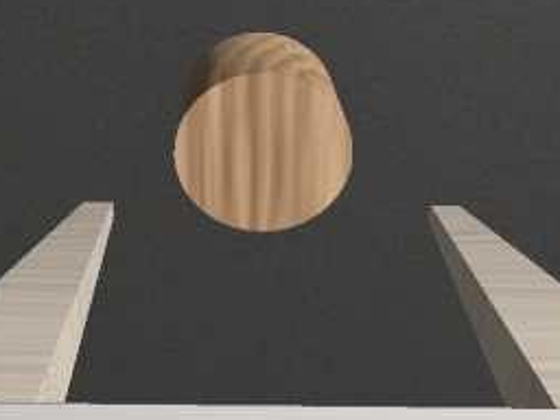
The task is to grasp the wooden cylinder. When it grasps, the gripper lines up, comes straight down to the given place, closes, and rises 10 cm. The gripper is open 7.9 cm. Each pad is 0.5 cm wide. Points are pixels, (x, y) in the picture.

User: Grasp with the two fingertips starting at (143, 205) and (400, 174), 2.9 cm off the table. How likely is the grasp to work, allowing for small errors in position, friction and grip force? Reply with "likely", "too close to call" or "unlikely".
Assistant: too close to call
